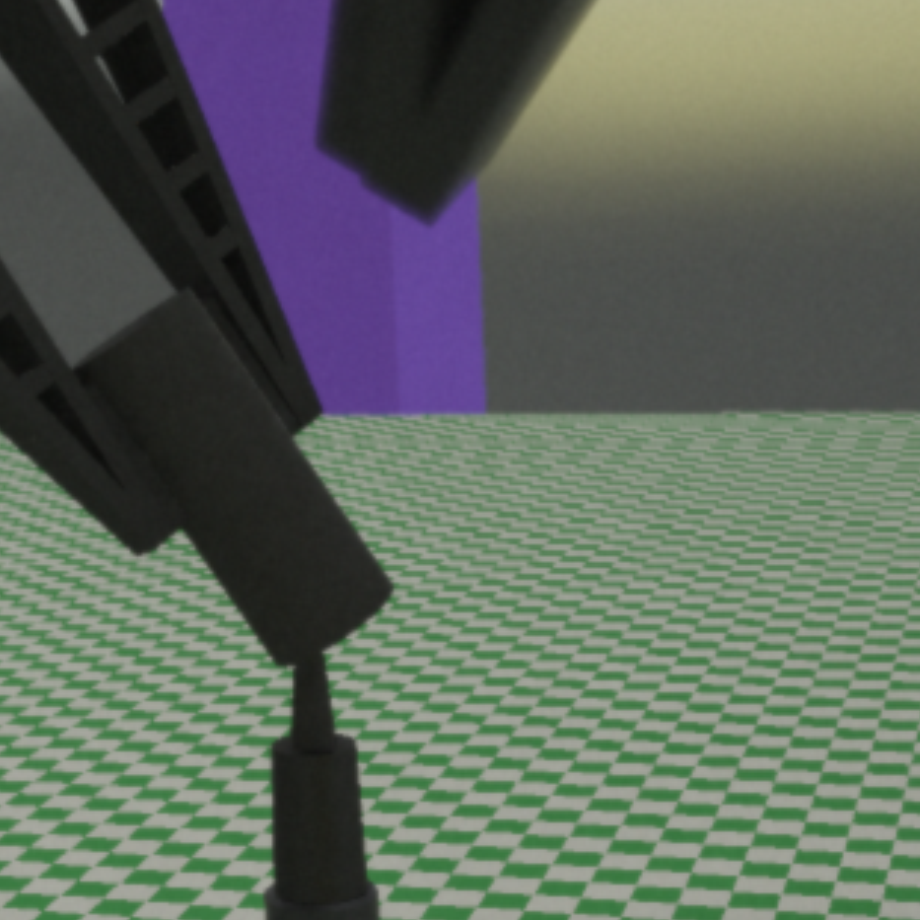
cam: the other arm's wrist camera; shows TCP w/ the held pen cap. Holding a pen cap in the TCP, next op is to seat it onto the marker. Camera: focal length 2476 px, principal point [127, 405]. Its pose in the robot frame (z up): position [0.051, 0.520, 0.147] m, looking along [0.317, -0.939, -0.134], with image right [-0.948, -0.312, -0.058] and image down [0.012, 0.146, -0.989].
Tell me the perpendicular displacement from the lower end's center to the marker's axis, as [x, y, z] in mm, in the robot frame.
[4.9, -6.9, 0.0]

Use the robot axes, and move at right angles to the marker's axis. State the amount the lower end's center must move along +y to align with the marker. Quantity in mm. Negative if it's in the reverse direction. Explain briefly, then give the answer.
Move right ≈ -3.0 mm, along [-0.97, -0.25, 0.00]
Move to the far side ≈ 7.9 mm, along [0.25, -0.97, 0.00]
y: -3.0 × -0.25 + 7.9 × -0.97 = -6.9 mm
Answer: -6.9

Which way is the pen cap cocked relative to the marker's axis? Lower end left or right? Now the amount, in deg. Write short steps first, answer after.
Lower end at [336, 626]
30 mm back along its center line: [174, 393]
If it were straight, that would be at [322, 343]
The difference has a component of 150.5 px left
At about 9.64 px/mm, that's 150.5 / 9.64 = 15.6 mm
Its tail end leans asin(15.6 / 30) = 31° that way, so its lower end points right
Answer: right, 31 degrees

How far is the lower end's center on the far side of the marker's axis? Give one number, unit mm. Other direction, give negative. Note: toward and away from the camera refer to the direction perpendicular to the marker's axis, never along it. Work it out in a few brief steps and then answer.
Lower end at [336, 626], marker at [308, 646]
Gap along the axis ≈ 3.9 mm
Pushed straight on, it lands at [337, 663]
Its miss has a component of 17.5 px to the near side
Scale that way ≈ 2.22 px/mm
Offset = 17.5 / 2.22 = 7.9 mm
Answer: -7.9

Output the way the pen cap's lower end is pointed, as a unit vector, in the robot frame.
[-0.50, -0.14, -0.85]

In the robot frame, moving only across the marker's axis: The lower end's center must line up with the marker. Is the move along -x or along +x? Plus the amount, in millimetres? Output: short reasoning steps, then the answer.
Move right ≈ -3.0 mm, along [-0.97, -0.25, 0.00]
Move to the far side ≈ 7.9 mm, along [0.25, -0.97, 0.00]
x: -3.0 × -0.97 + 7.9 × 0.25 = 4.9 mm
Answer: +x, 4.9 mm

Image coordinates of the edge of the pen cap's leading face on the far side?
[334, 610]

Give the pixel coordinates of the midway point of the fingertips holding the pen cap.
[232, 483]

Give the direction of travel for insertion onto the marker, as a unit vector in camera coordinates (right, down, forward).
[0.06, 0.99, 0.13]

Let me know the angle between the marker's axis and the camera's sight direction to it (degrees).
77 degrees

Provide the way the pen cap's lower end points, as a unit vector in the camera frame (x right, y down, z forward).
[0.57, 0.82, 0.09]

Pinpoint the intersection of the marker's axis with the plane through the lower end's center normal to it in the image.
[307, 611]
